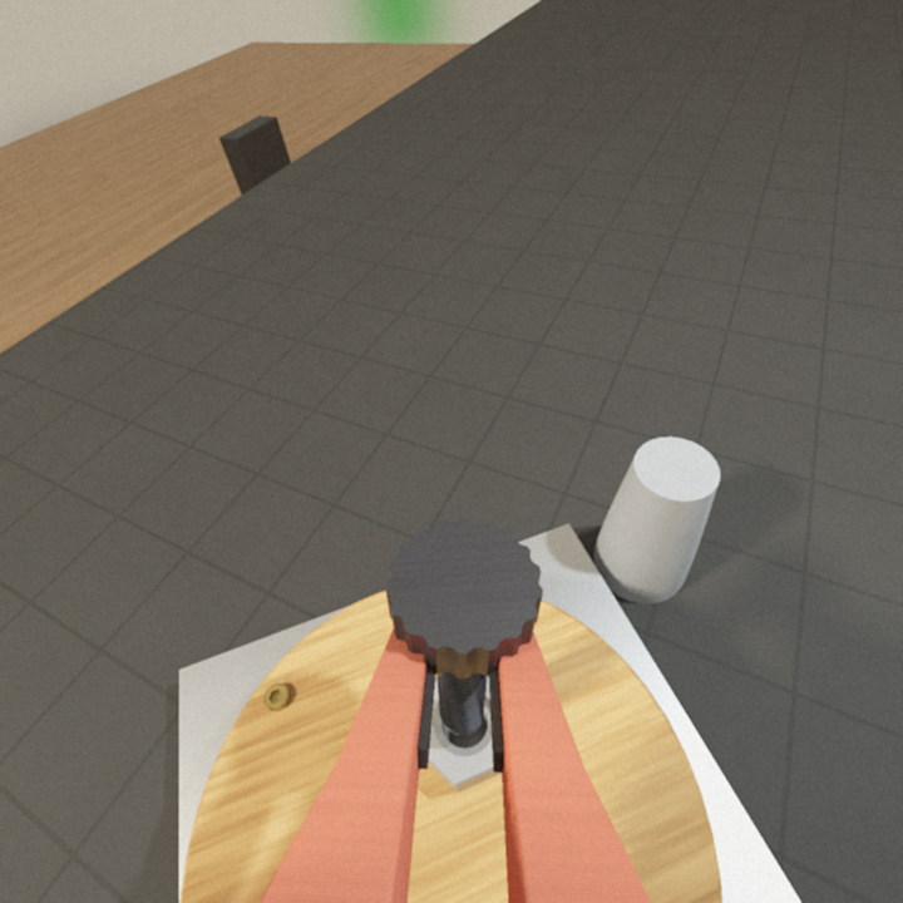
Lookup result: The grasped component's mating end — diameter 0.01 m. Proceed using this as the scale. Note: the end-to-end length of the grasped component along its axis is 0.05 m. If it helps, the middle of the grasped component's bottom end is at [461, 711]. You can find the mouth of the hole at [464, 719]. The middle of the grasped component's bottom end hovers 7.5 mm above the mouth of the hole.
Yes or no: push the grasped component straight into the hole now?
No. Tilt the grasped component's top 5° left and 9° down in the image, pivoting on its tip. Then guide it straight in.
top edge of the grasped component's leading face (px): [461, 689]
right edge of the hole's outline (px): [487, 719]
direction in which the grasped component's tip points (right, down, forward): [0.01, 0.75, 0.66]
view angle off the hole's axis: 13°
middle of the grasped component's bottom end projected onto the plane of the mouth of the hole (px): [464, 719]
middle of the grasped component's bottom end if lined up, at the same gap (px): [461, 711]
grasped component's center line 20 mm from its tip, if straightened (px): [453, 685]
